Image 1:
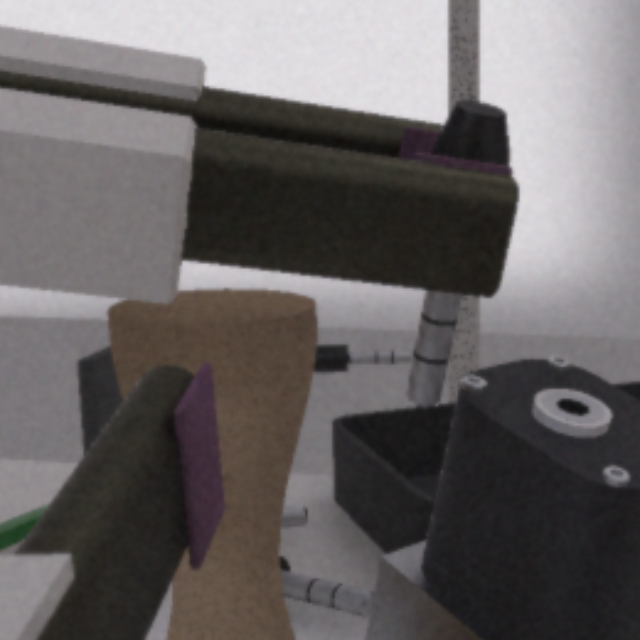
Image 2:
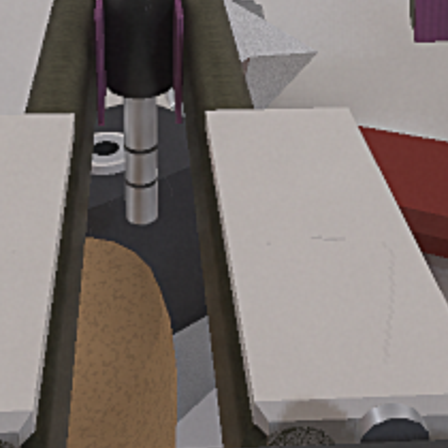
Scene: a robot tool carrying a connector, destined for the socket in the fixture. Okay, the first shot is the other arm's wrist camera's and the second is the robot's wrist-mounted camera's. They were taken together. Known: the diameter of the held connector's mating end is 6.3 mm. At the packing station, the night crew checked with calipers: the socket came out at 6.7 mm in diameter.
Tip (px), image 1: (422, 400)
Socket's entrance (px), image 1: (573, 407)
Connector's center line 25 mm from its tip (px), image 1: (447, 274)
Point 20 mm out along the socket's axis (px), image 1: (597, 313)
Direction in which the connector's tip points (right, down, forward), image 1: [-0.21, 0.89, 0.41]
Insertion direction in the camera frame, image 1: [-0.21, 0.89, 0.39]
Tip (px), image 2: (141, 218)
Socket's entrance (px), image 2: (105, 148)
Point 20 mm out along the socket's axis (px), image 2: (101, 71)
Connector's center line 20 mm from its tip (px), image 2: (140, 129)
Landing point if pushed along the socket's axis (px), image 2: (142, 228)
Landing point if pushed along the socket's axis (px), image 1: (419, 412)
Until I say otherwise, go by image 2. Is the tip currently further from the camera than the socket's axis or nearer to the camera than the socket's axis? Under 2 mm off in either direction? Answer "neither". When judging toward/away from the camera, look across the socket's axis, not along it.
Nearer
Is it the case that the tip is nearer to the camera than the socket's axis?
Yes
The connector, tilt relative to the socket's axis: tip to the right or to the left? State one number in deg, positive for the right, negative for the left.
-1
